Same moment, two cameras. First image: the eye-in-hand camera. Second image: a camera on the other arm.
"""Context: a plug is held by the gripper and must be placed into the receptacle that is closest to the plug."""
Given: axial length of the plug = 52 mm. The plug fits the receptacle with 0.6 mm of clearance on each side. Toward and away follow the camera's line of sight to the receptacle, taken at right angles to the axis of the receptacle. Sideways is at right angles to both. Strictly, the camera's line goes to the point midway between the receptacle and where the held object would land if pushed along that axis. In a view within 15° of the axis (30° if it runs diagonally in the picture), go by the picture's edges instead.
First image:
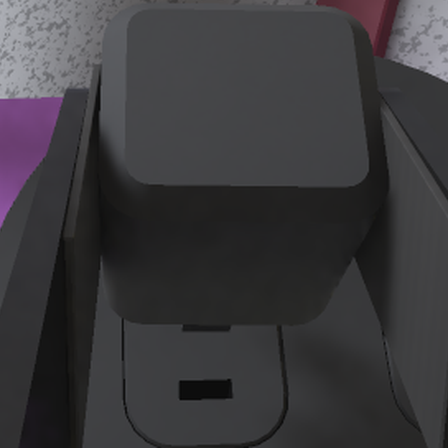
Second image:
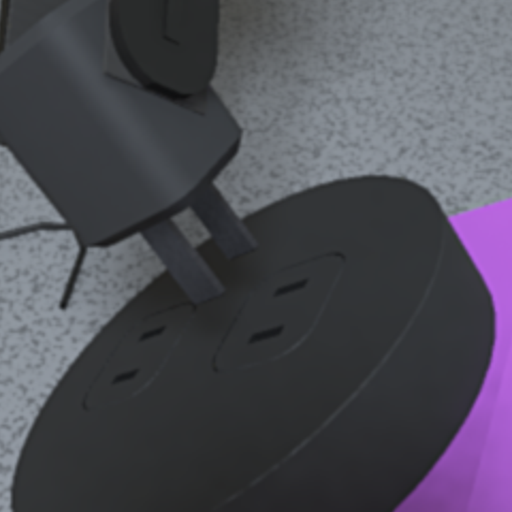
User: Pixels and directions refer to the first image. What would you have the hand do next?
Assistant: Tilt the plug's rear end 2° to the left and 3° away from the viewer, pivoting on its tip. Shift the plug 0.8 mm to the right and 4.6 mm toward the viewer. Then push it straight in.
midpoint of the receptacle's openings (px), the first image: x=202, y=344
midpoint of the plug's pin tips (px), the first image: x=203, y=280
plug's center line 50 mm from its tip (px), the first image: x=241, y=102
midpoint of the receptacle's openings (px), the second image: x=278, y=310
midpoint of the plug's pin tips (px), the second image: x=228, y=275
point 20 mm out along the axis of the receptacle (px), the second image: x=213, y=224
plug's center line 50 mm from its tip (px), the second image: x=46, y=33
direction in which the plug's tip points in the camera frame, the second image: [0.51, 0.69, 0.51]
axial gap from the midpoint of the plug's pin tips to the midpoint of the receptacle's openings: 12.4 mm
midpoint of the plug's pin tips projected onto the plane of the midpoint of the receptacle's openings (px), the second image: x=269, y=328
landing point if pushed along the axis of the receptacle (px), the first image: x=200, y=313
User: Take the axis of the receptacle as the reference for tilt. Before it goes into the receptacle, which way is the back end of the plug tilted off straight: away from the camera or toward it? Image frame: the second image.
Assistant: The back end is tilted 3° away from the camera.
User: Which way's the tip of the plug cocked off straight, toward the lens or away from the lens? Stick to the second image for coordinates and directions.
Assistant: Toward
